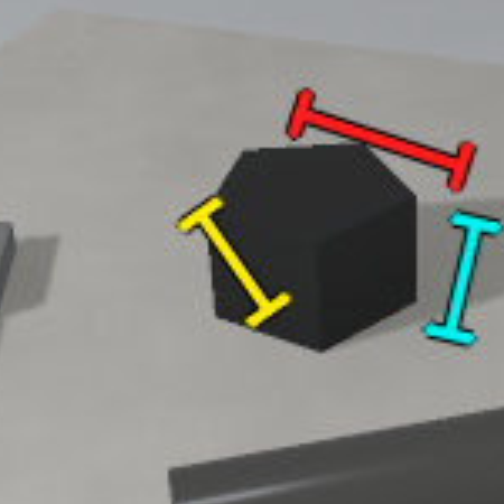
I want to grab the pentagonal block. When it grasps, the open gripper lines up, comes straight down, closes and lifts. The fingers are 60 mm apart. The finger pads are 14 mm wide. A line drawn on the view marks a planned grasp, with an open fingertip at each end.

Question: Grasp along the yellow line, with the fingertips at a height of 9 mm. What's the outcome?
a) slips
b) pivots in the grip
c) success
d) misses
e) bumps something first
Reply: e
